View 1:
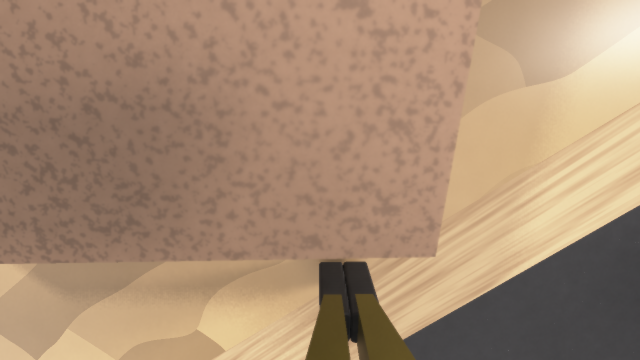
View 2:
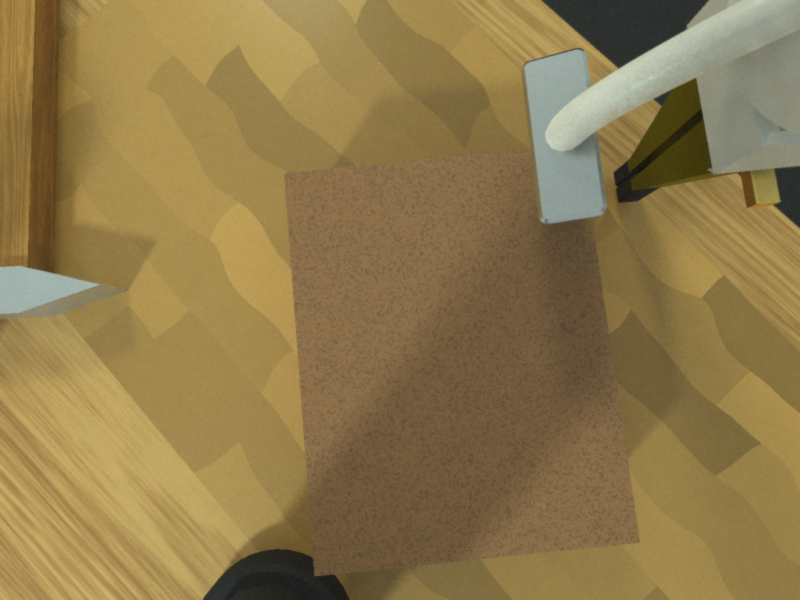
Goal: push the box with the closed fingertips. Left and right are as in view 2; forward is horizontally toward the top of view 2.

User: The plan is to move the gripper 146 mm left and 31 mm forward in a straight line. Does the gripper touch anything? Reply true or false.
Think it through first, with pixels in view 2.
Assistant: Path of the gripper's tip: (626, 186) to (390, 138)
Height above the table: 6 mm to 6 mm
After 40 mm, a finger hits the box at (580, 144).
Answer: true
